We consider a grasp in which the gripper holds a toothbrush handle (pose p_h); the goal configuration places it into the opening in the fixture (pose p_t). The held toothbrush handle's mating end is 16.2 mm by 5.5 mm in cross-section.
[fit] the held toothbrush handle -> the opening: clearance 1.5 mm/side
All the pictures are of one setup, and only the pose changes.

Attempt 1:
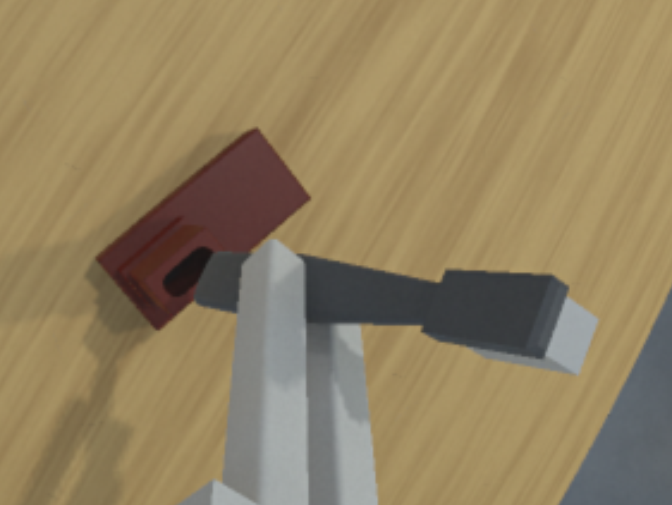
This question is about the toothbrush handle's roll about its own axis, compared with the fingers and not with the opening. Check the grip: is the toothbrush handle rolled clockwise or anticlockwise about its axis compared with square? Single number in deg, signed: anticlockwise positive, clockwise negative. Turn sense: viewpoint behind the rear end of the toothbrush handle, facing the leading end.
9.1

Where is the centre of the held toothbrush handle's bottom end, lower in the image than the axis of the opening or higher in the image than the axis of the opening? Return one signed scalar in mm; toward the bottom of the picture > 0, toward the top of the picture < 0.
0.3

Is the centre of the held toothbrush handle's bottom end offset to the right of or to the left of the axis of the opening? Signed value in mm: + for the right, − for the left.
0.2

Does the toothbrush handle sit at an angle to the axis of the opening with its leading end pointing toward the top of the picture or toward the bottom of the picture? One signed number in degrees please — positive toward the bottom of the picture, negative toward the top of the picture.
1.9

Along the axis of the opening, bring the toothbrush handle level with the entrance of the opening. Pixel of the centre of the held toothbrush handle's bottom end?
(190, 272)

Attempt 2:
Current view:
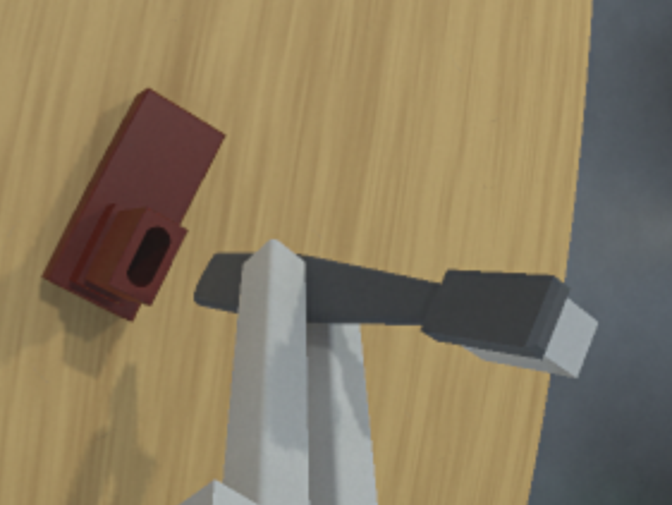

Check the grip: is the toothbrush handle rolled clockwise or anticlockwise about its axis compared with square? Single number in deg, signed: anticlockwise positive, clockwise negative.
6.7

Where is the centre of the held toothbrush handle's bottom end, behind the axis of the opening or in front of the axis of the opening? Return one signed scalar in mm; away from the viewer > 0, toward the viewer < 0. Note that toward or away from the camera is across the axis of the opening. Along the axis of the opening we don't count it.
12.0

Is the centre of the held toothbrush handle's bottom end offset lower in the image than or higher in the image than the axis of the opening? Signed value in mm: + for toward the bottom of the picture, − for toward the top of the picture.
4.5

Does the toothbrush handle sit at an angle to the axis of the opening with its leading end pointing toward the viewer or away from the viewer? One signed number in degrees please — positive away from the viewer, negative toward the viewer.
-0.8

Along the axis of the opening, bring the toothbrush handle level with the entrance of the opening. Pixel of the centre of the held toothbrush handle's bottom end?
(185, 275)
